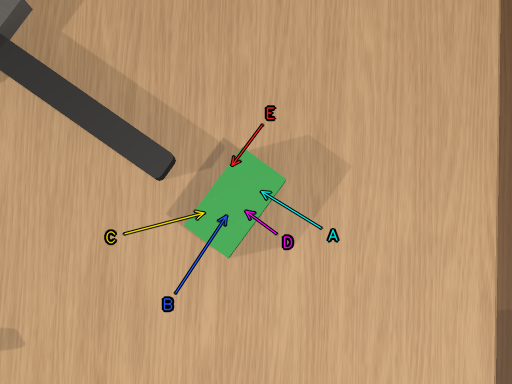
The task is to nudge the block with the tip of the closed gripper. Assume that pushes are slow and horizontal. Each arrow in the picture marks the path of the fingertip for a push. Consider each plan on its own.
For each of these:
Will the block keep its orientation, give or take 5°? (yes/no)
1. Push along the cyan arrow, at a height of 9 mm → no
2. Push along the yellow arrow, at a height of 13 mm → no
